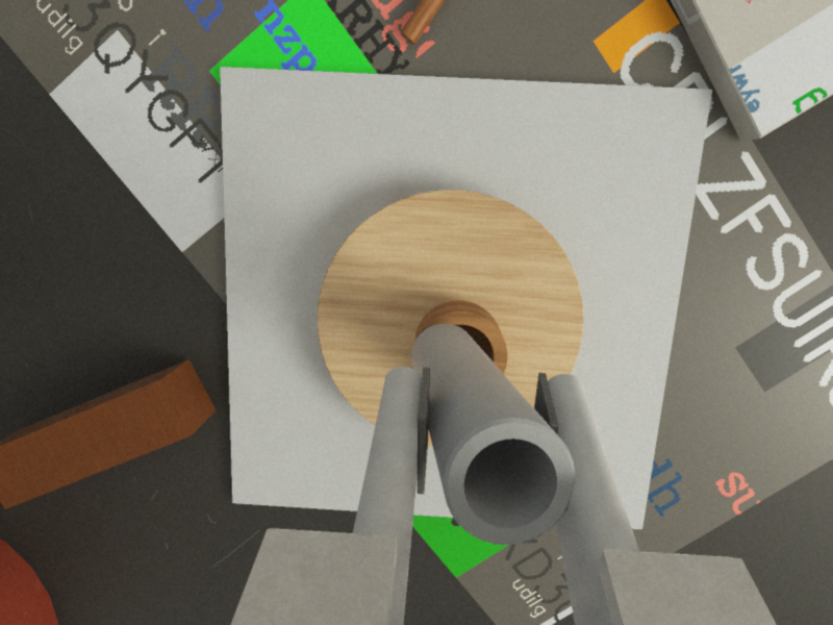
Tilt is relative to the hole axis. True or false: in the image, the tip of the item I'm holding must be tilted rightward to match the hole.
True
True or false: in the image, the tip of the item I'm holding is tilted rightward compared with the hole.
False
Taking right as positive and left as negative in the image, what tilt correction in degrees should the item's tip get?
6°
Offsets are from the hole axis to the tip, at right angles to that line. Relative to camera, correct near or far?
Far
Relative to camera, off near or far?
Near
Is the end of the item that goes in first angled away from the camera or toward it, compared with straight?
away
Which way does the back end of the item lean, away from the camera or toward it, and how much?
Toward the camera, 5 degrees.
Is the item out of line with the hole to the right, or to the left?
left
